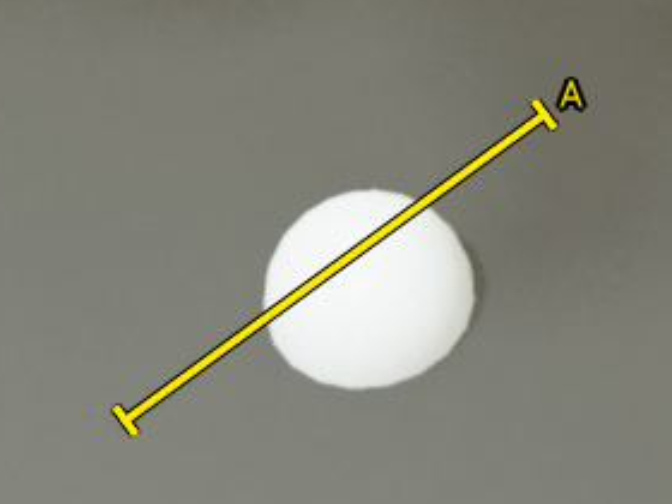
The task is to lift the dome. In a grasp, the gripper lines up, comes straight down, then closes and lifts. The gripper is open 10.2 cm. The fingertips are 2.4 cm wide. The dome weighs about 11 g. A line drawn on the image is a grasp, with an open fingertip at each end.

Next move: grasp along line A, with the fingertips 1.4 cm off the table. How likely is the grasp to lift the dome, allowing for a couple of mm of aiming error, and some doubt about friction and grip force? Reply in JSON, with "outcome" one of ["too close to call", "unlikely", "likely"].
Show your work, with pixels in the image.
Open fingertips: (125, 420) and (544, 114)
Way in: clear.
The fingers overlap it by 0.6 cm from their tips.
They meet a corner or a slope.
That's too steep for friction to hold.
Answer: {"outcome": "unlikely"}
